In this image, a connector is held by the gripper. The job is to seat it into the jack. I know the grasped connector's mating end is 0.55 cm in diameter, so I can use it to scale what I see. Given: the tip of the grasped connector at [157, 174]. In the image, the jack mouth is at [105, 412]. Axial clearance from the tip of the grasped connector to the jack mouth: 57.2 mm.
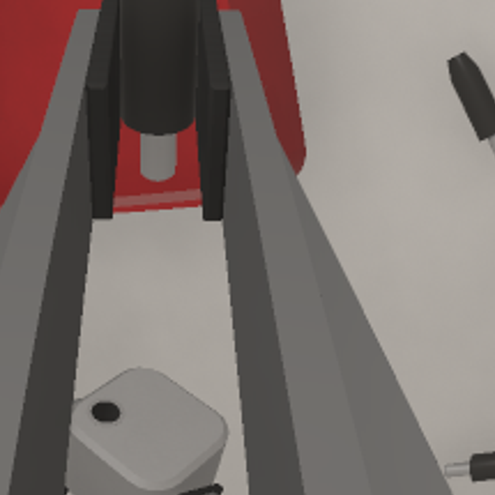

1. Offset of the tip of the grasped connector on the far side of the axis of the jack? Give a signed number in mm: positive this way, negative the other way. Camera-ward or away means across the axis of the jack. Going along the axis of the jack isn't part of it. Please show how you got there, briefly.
Tip at [157, 174], jack at [105, 412]
Gap along the axis ≈ 57.2 mm
Pushed straight in, it lands at [123, 403]
Its miss has a component of 10.7 px to the far side
Scale that way ≈ 3.69 px/mm
Offset = 10.7 / 3.69 = 2.9 mm
Answer: 2.9

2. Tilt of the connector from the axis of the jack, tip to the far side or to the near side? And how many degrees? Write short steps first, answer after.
Tip at [157, 174]
20 mm back along its center line: [158, 62]
If it were straight, that would be at [174, 58]
The difference has a component of 4.1 px to the near side
At about 2.72 px/mm, that's 4.1 / 2.72 = 1.5 mm
Its rear end leans asin(1.5 / 20) = 4° that way, so its tip points to the far side
Answer: Far side, 4°

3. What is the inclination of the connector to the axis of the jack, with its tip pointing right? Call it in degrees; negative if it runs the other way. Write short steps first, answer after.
Tip at [157, 174]
20 mm back along its center line: [158, 62]
If it were straight, that would be at [174, 58]
The difference has a component of 15.7 px left
At about 6.9 px/mm, that's 15.7 / 6.9 = 2.3 mm
Its rear end leans asin(2.3 / 20) = 7° that way, so its tip points right
Answer: 7

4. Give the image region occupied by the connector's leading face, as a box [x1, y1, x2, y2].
[145, 167, 170, 181]
